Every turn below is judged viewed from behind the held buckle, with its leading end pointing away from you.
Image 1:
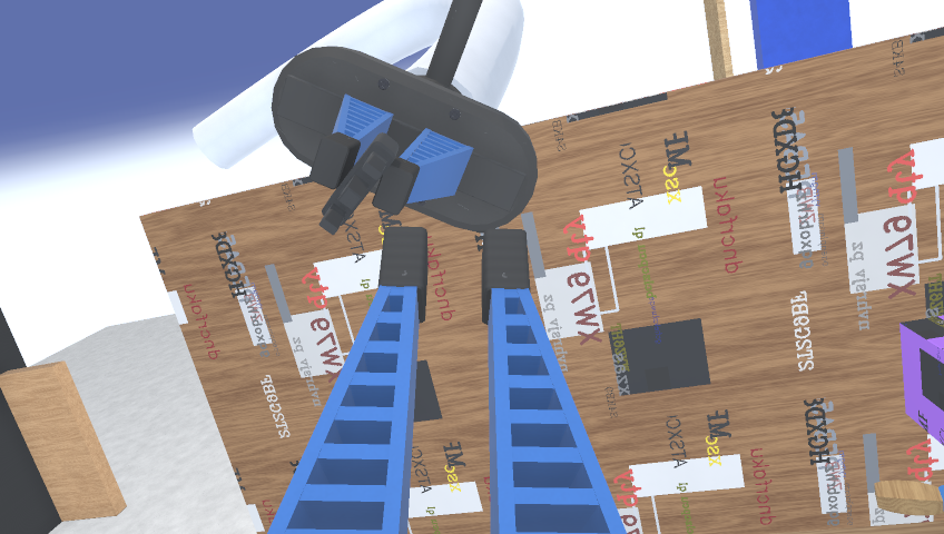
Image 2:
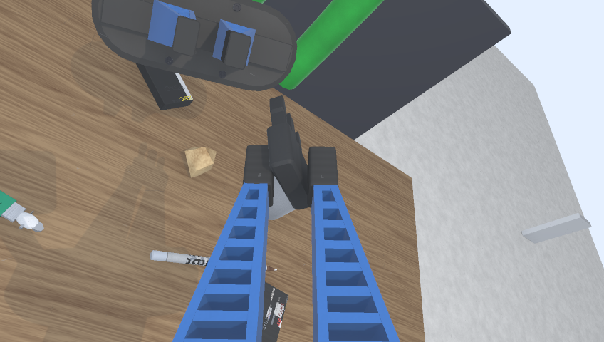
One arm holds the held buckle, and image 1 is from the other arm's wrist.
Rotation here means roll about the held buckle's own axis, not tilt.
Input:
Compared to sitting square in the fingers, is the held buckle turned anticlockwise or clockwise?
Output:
anticlockwise
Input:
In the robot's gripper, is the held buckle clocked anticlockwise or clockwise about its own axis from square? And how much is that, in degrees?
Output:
17 degrees anticlockwise
